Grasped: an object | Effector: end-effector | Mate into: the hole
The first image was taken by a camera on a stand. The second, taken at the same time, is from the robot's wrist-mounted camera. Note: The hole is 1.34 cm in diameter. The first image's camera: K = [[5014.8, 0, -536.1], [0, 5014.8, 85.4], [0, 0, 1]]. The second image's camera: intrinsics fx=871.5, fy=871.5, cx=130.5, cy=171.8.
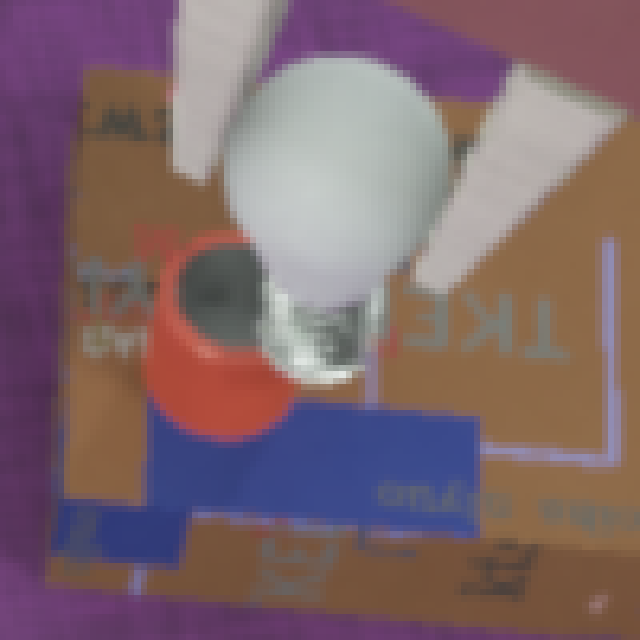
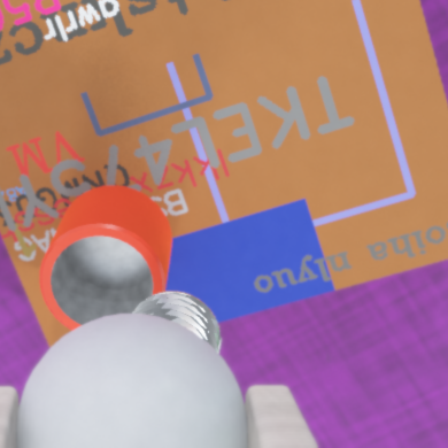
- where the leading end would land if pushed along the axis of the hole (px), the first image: [310, 363]
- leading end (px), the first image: [315, 342]
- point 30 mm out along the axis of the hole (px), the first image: [277, 132]
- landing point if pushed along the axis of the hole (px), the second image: [176, 318]

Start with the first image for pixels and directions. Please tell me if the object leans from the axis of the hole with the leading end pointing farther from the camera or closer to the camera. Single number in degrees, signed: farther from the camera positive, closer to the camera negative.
-8.6

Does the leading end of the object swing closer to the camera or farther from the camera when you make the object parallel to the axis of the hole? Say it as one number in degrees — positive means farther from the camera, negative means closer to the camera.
8.6
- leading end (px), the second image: [174, 334]

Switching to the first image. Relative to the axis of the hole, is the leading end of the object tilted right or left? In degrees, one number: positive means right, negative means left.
4.9

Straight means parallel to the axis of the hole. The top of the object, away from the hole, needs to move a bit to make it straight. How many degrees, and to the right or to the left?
4.9° to the right
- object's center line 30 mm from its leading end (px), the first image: [341, 138]
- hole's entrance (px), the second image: [101, 284]
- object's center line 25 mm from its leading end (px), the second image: [133, 426]

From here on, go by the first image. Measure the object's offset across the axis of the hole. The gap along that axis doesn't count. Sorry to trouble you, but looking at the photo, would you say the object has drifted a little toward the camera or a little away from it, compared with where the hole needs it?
toward

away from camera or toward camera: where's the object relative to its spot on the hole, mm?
toward camera, 6 mm
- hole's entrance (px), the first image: [238, 295]
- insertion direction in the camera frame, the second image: [0.10, -0.31, 0.94]
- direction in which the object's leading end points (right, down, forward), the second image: [0.21, -0.18, 0.96]
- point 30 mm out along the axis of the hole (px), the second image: [60, 419]
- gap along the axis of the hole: 4 mm

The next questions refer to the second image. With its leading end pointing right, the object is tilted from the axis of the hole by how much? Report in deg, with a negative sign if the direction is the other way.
7.6

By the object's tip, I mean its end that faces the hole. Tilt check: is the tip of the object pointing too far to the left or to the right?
right

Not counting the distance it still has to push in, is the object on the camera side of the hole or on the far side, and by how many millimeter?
On the far side, 3 mm.

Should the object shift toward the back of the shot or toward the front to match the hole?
Toward the front
